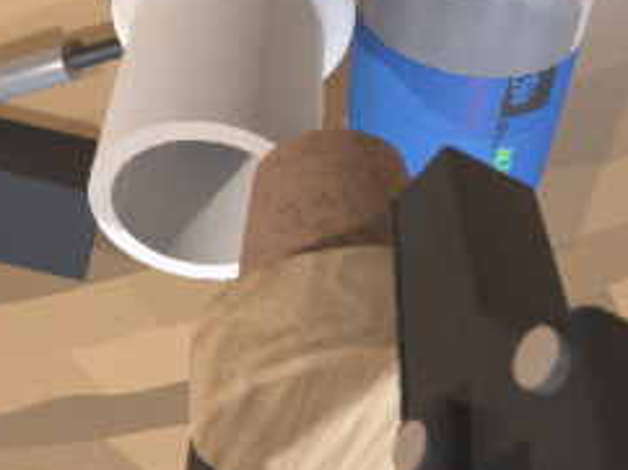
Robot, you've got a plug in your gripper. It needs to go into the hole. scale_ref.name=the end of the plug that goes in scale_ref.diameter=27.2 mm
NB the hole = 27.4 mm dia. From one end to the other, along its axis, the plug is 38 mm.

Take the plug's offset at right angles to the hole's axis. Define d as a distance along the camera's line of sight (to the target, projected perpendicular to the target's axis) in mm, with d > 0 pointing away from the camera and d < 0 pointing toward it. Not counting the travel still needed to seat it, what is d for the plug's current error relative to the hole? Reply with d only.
-9.9
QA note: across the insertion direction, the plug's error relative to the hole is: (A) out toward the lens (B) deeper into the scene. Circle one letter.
A
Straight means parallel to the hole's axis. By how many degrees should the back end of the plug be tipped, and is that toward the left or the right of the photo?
6.0°, toward the left.
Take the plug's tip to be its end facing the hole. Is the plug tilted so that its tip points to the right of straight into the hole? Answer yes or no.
no
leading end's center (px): (330, 182)
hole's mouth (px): (202, 207)
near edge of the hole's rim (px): (203, 140)
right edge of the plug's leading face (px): (405, 182)
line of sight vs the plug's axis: 49.9°
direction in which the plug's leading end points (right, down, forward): [-0.09, -0.75, 0.65]
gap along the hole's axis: 2.2 mm
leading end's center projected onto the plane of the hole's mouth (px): (330, 170)
